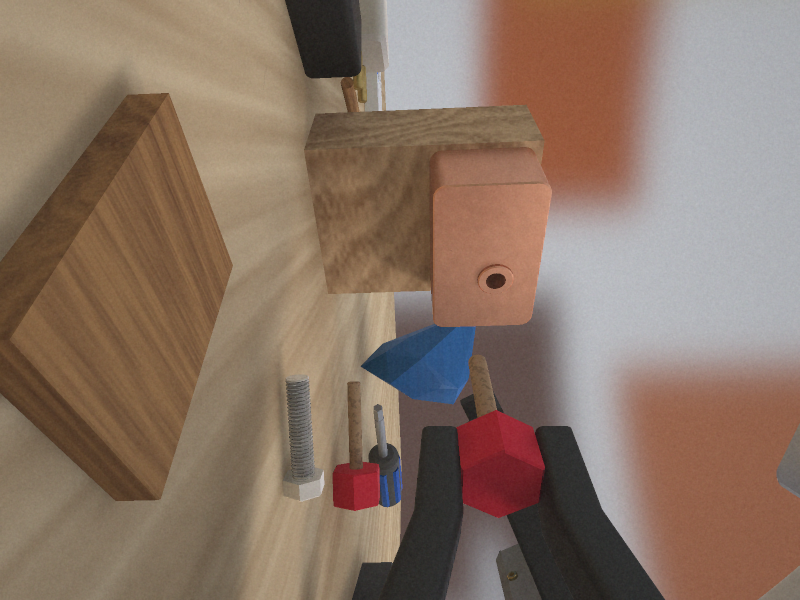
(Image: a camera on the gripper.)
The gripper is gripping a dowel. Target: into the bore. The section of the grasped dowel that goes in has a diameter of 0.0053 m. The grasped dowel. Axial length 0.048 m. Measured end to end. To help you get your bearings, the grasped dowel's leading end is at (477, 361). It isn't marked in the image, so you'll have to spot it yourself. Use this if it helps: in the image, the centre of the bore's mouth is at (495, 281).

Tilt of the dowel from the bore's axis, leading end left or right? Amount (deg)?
left, 1.9°
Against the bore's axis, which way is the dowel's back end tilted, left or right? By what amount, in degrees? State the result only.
right, 1.9°
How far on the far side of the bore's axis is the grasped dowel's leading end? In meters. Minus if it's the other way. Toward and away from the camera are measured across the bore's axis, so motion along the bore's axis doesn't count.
0.0042
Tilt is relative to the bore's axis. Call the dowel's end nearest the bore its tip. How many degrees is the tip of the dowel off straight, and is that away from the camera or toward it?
13.0°, away from the camera
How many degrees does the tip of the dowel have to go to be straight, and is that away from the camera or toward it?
13.0°, toward the camera
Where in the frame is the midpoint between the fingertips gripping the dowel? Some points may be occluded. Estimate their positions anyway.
(494, 444)
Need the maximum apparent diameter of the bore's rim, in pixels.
20 px
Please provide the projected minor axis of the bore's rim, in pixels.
15 px
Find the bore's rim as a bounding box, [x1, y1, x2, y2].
[485, 273, 505, 288]
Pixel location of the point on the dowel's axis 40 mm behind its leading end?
(496, 459)
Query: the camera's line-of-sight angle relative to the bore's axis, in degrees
39.5°
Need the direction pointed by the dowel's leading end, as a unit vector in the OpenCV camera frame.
[0.02, -0.46, 0.89]
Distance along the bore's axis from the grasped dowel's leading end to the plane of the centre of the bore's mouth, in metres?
0.0300 m
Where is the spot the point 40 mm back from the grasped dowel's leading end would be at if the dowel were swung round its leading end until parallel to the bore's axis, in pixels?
(496, 484)
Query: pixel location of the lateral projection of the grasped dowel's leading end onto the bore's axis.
(510, 345)
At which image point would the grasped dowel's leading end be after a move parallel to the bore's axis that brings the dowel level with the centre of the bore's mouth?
(467, 296)
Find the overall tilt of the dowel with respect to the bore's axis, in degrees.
13.1°
